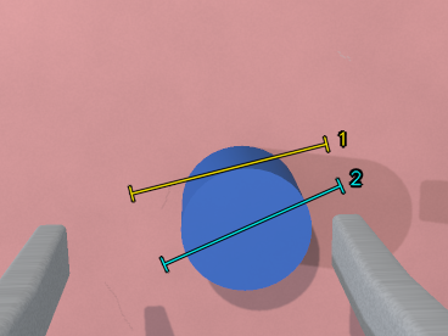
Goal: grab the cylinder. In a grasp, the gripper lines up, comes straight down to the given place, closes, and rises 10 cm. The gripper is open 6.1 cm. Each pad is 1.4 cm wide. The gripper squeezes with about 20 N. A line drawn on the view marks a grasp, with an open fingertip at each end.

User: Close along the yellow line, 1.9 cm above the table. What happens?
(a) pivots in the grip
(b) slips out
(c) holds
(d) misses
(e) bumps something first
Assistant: b
